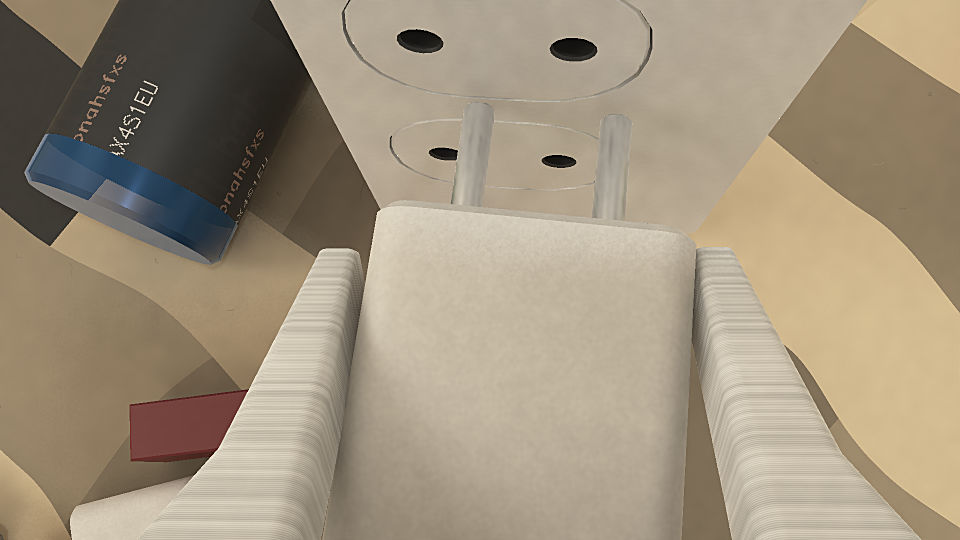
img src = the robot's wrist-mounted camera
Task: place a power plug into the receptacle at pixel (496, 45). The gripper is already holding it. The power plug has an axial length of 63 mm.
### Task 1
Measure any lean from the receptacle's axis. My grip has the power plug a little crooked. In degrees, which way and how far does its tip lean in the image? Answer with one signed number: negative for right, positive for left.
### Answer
-2°
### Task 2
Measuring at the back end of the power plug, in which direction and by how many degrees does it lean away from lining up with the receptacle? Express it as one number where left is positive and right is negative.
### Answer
+2°
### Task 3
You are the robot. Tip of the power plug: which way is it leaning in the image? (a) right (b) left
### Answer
a
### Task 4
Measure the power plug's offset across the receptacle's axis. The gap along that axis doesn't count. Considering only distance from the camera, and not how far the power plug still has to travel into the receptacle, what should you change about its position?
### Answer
Move it closer to the camera
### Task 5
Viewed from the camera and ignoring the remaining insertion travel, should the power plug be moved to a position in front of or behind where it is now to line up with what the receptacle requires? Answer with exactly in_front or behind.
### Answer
in_front
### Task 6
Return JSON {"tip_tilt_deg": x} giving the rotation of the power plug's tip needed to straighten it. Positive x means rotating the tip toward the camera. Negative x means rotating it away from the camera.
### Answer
{"tip_tilt_deg": 3}
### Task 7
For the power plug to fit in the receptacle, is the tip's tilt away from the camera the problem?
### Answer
Yes
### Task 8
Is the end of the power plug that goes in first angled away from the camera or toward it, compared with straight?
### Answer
away
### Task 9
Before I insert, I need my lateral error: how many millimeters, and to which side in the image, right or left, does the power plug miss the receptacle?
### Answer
7.4 mm, right
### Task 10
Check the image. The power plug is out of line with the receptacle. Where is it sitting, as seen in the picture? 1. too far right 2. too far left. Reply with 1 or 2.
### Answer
1
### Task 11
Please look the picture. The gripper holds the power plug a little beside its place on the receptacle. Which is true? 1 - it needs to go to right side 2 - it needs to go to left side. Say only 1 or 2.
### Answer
2
